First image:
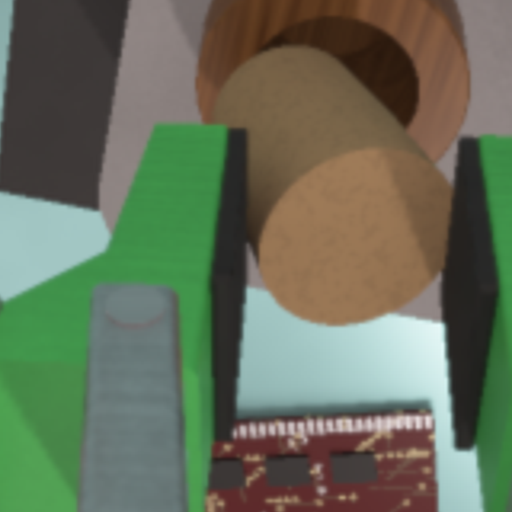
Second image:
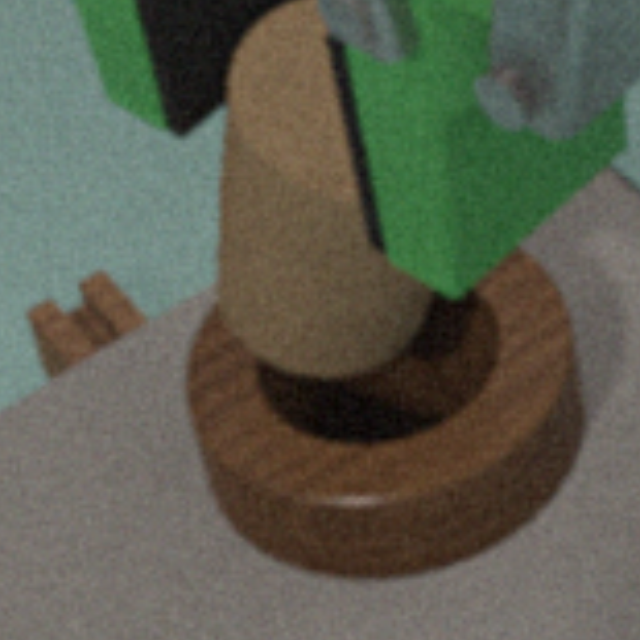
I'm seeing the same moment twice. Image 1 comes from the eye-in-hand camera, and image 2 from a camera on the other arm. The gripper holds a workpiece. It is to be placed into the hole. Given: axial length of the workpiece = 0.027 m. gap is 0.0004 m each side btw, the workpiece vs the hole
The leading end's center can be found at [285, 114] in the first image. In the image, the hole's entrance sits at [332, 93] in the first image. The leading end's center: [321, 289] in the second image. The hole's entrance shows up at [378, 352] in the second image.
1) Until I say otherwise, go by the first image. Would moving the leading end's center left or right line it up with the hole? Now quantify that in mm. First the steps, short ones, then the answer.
Leading end at [285, 114], hole at [332, 93]
Gap along the axis ≈ 4.5 mm
Pushed straight in, it lands at [287, 93]
Its miss has a component of 45.6 px left
Scale that way ≈ 8.5 px/mm
Offset = 45.6 / 8.5 = 5.4 mm
Answer: 5.4 mm right
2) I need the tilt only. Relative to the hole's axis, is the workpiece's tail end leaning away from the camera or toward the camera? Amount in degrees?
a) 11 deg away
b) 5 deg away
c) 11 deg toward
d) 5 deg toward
d
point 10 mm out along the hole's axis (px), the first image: [332, 141]
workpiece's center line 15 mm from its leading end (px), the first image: [324, 180]
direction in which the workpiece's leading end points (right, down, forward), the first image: [-0.29, -0.54, 0.79]
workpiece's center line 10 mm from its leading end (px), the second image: [336, 220]
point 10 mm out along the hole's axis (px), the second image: [360, 269]
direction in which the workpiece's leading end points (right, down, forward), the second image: [-0.21, 0.63, 0.75]
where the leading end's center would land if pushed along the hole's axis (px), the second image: [329, 326]
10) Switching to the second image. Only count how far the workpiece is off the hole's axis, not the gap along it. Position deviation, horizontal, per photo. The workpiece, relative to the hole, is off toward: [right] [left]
Left
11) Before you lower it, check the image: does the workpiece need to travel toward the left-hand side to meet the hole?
No
